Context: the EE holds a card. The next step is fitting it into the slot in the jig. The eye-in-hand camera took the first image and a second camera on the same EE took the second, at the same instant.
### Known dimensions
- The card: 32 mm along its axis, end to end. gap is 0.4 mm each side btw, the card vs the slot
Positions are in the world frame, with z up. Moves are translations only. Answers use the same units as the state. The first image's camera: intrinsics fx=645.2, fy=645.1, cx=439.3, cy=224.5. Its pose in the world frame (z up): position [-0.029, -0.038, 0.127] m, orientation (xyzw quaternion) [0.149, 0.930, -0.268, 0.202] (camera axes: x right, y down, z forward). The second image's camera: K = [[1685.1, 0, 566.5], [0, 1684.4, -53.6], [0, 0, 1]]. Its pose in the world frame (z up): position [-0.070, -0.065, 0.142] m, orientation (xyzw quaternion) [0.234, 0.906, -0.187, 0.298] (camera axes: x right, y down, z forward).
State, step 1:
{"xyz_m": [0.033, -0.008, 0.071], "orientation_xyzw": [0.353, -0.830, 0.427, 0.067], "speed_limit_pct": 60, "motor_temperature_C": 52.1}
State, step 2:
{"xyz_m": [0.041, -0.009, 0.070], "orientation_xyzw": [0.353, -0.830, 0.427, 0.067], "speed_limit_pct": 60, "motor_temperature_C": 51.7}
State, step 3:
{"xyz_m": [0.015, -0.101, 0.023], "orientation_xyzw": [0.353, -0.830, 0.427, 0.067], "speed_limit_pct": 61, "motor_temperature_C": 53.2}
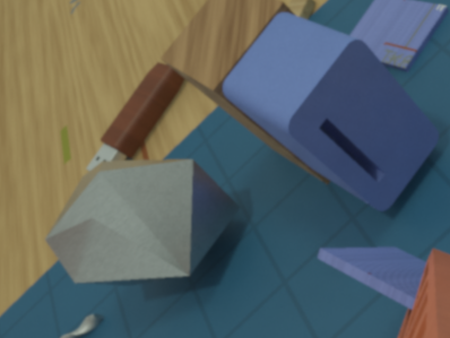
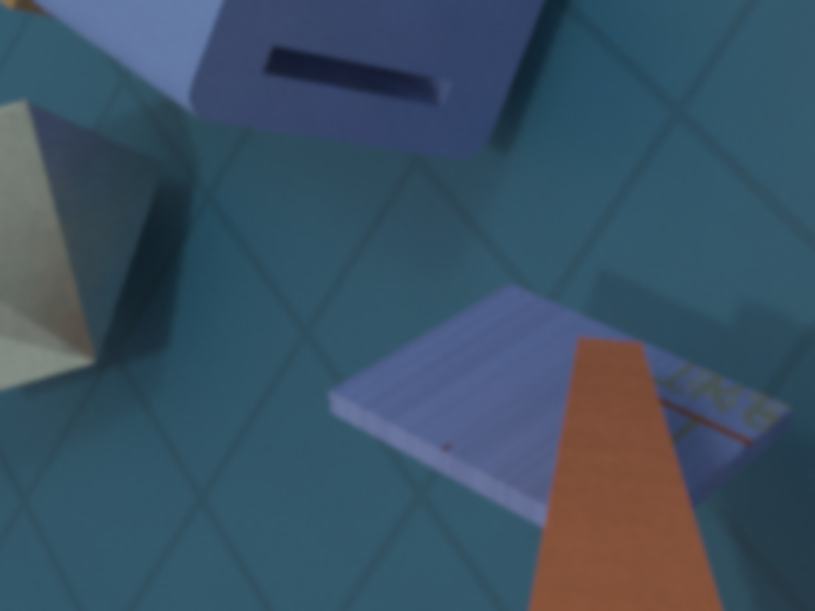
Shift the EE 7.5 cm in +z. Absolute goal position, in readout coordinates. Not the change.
[0.015, -0.101, 0.098]
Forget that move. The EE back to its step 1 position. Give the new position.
[0.033, -0.008, 0.071]
